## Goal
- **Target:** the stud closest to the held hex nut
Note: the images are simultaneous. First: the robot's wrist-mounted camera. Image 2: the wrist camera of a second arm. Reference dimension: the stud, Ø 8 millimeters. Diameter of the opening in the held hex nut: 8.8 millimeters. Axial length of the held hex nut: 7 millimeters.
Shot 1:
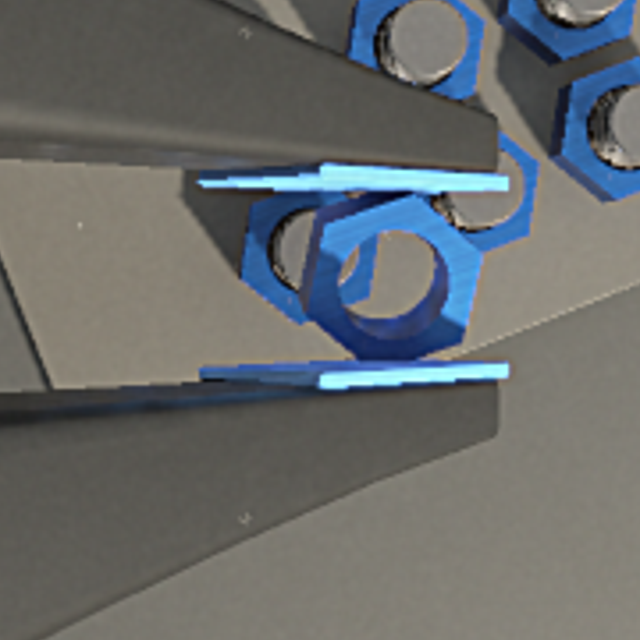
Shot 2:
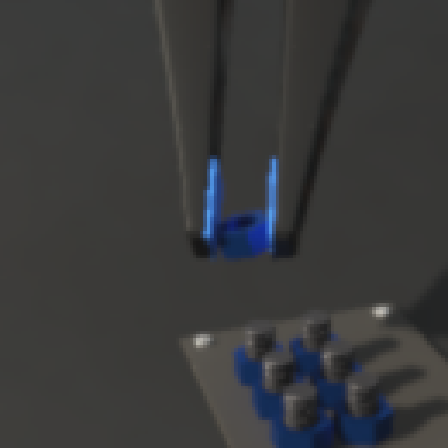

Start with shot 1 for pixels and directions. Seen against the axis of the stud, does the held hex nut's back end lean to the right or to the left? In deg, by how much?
right, 2°
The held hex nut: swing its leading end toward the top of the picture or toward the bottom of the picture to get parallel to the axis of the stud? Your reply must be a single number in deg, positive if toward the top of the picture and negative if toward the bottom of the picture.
-12
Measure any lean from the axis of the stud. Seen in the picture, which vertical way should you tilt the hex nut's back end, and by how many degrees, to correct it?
Up, 12°
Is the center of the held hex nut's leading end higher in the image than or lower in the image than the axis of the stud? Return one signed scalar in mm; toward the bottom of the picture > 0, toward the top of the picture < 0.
2
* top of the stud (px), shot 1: (318, 250)
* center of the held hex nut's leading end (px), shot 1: (382, 267)
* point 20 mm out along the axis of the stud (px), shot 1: (340, 246)
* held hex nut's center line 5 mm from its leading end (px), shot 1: (391, 280)
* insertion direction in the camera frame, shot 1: [-0.14, 0.00, 0.99]
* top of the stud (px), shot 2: (259, 326)
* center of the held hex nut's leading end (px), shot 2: (247, 248)
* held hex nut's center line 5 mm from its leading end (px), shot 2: (242, 229)
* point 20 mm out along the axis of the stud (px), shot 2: (256, 254)
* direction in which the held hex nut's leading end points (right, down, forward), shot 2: [0.25, 0.90, 0.35]
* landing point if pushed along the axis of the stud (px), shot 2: (251, 331)
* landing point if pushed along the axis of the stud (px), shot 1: (351, 268)
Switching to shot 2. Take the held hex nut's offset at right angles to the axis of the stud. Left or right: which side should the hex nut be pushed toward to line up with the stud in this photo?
right
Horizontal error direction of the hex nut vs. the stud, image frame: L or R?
L
